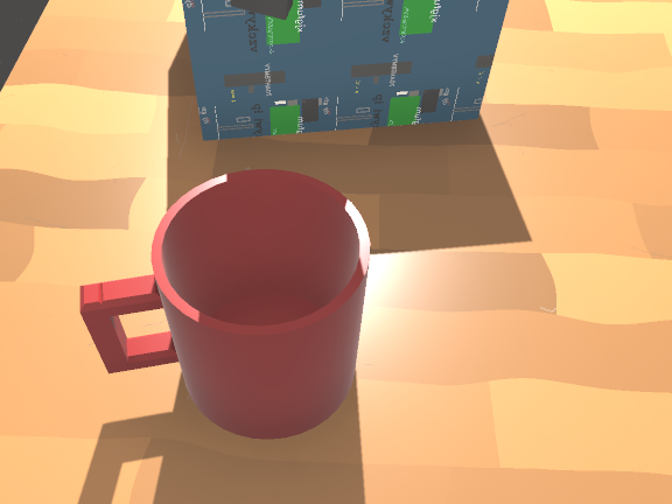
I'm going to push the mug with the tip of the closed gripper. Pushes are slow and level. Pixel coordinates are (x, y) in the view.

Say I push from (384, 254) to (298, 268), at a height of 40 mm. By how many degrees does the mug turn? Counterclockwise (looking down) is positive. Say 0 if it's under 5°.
10
